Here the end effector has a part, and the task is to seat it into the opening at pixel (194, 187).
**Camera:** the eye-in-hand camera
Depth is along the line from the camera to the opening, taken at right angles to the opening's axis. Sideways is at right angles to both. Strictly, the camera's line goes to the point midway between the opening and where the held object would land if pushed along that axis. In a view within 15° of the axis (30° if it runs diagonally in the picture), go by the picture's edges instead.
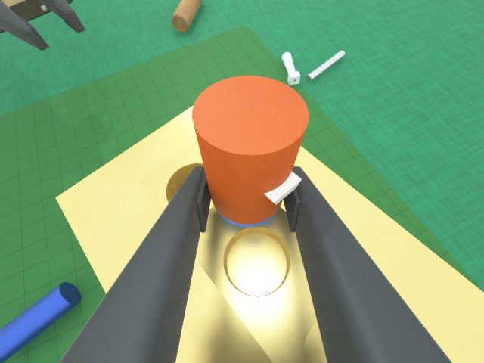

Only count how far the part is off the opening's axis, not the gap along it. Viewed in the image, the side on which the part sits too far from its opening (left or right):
Right
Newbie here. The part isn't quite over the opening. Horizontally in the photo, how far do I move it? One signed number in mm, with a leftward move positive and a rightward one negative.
+23.0 mm
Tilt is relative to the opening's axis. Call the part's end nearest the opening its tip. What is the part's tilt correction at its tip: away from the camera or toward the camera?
The tip needs 5.1° away from the camera.
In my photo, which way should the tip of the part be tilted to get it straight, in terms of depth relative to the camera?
Away from the camera
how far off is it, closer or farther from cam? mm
closer, 21.7 mm
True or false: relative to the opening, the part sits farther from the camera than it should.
False
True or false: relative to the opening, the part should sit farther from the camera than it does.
True
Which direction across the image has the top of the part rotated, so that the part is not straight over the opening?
Right
